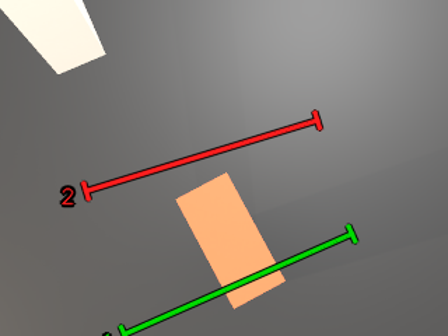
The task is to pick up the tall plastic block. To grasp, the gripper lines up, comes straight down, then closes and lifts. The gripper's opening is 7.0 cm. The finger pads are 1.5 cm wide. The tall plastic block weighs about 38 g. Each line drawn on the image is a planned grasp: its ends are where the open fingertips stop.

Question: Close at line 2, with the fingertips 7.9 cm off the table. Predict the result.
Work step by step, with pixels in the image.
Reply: Open fingertips: (86, 191) and (317, 120)
Way in: clear.
Between the pads: nothing. They close 0.6 cm to the side of it.
Answer: The fingers miss it, and close on air.
